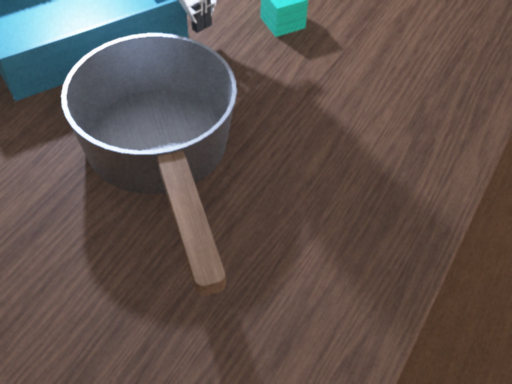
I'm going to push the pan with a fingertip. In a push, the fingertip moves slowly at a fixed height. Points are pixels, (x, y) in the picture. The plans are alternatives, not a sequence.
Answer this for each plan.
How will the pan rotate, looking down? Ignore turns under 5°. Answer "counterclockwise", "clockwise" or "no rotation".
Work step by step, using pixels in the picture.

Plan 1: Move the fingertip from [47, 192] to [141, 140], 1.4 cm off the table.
Center of mass: [156, 126]
Looking along the push, its line passes 0.2 cm left of the center of mass.
That leaves almost no lever to turn it.
Answer: no rotation

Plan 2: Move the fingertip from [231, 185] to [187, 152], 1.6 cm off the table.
Center of mass: [156, 126]
Looking along the push, its line passes 0.2 cm right of the center of mass.
That leaves almost no lever to turn it.
Answer: no rotation
